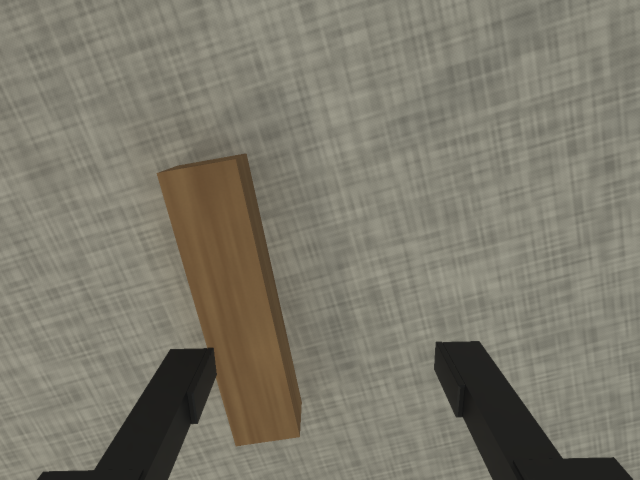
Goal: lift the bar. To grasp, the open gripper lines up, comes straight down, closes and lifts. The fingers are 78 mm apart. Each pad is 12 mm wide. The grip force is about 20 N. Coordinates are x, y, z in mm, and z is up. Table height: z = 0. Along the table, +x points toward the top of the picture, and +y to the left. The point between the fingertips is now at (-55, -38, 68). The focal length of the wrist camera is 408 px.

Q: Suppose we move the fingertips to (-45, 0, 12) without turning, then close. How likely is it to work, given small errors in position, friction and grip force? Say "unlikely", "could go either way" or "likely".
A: likely
